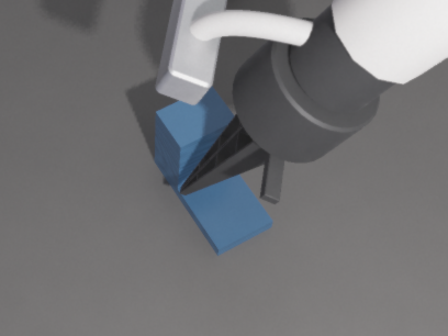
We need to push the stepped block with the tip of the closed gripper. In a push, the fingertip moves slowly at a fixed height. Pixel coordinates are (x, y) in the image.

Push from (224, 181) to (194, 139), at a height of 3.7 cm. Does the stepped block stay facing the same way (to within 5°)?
Yes

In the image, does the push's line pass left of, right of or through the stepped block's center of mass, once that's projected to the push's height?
Through it

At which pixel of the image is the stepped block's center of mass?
(200, 154)
